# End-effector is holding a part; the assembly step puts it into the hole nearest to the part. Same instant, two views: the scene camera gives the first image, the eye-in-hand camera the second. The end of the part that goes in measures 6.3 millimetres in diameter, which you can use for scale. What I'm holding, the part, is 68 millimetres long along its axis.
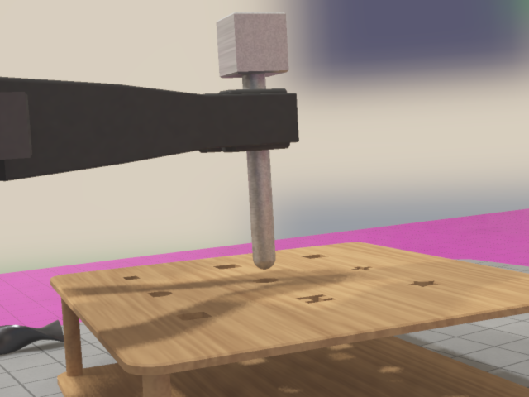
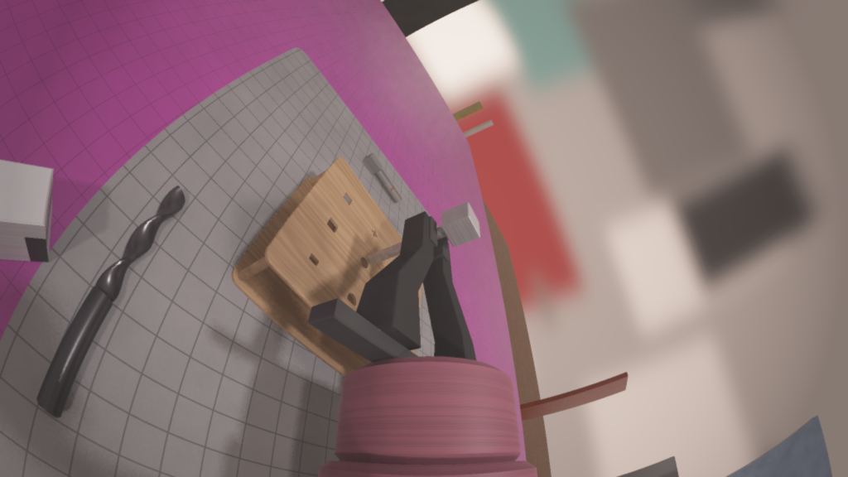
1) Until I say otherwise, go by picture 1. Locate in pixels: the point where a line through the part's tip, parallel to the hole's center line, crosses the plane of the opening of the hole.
(265, 280)
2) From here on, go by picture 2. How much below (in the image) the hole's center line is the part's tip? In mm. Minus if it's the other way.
0.0
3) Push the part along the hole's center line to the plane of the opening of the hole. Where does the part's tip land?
(364, 262)
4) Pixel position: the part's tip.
(368, 261)
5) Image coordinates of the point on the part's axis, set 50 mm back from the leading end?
(443, 231)
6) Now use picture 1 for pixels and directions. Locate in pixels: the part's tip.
(264, 269)
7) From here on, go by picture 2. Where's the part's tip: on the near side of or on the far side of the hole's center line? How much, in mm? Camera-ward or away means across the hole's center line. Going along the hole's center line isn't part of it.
Near side, 0.1 mm
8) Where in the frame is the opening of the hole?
(364, 262)
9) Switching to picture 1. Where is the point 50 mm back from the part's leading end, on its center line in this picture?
(254, 85)
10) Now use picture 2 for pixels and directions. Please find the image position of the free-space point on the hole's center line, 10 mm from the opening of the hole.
(377, 257)
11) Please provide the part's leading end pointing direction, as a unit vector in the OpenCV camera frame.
[-0.87, 0.35, 0.34]
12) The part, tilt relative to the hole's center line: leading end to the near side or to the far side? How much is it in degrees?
0°
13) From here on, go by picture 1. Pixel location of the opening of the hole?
(265, 280)
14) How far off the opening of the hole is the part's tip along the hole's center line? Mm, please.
3.2 mm
